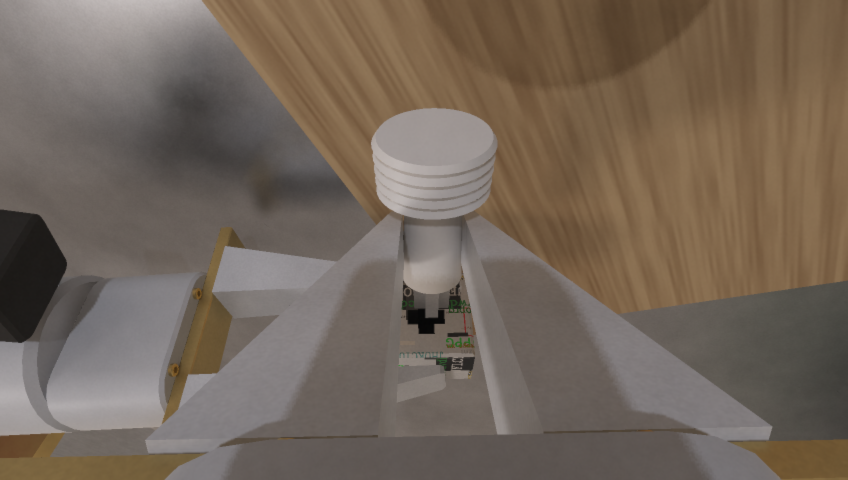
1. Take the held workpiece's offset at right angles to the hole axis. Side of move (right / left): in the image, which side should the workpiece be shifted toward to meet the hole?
Left
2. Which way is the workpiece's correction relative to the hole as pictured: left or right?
Left
